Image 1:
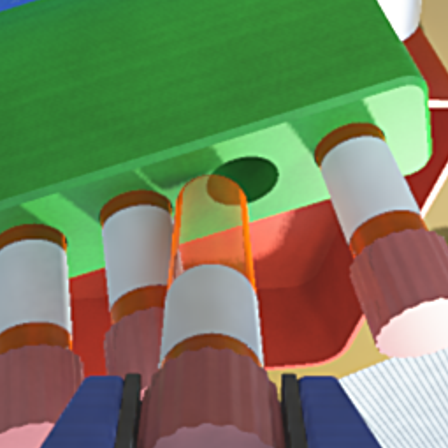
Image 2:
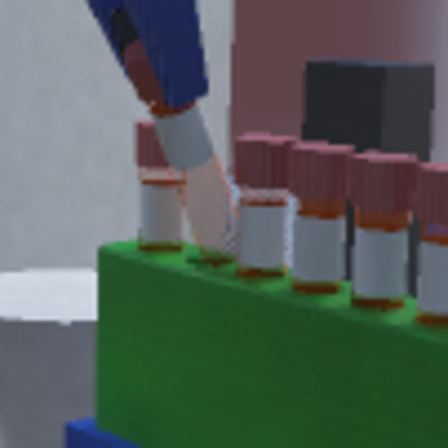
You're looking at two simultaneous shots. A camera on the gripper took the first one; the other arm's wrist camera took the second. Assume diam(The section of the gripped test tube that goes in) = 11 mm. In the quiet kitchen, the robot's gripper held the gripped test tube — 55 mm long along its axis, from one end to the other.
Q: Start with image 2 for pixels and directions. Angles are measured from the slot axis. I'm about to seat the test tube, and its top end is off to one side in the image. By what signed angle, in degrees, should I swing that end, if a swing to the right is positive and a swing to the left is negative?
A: 18°
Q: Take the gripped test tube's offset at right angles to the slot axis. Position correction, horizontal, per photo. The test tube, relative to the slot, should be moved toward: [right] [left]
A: Left
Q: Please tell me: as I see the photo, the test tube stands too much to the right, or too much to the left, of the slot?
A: Too much to the right
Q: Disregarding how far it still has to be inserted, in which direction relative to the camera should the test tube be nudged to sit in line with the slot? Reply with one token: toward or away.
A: away
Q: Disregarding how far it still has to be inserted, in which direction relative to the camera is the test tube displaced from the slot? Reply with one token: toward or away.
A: toward
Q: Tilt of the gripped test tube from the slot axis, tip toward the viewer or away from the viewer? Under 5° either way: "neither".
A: away
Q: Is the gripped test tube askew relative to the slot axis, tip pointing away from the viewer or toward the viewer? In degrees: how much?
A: away, 22°
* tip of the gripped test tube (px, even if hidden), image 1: x=211, y=205
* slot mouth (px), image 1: x=242, y=181
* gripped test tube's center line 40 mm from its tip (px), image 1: x=211, y=375
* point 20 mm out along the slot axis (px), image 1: x=274, y=294
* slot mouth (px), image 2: x=208, y=260
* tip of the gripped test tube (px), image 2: x=225, y=254
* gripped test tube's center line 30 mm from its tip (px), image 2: x=188, y=145
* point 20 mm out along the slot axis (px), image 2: x=211, y=176
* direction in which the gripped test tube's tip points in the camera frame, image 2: [0.28, 0.80, 0.52]
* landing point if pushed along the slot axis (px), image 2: x=225, y=265
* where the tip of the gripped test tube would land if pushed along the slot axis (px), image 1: x=208, y=192
